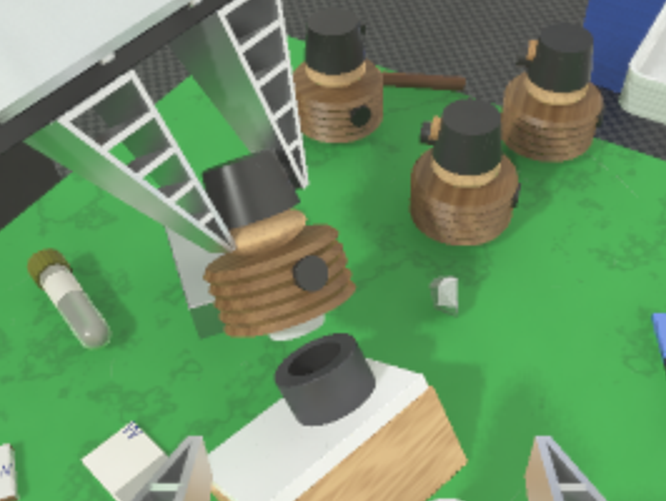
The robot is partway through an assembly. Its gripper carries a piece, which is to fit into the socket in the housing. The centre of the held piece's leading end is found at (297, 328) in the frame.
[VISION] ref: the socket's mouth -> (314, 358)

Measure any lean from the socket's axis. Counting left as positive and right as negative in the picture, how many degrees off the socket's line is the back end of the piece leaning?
-8°
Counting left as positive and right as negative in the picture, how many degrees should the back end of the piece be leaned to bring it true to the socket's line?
8°
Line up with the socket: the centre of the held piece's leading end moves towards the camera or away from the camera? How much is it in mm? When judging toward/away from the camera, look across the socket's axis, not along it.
Unclear from this view: somewhere between 6.0 mm towards and 4.0 mm away. I'd look again from closer, or from another side.
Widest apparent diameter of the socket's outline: 58 px
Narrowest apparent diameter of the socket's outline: 24 px
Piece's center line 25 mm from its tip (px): (274, 262)
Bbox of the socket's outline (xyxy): [288, 341, 340, 376]
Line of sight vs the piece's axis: 73°
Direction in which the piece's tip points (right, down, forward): [0.29, 0.89, 0.35]
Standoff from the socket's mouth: 13.4 mm
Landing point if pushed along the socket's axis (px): (314, 358)
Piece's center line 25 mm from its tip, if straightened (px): (265, 268)
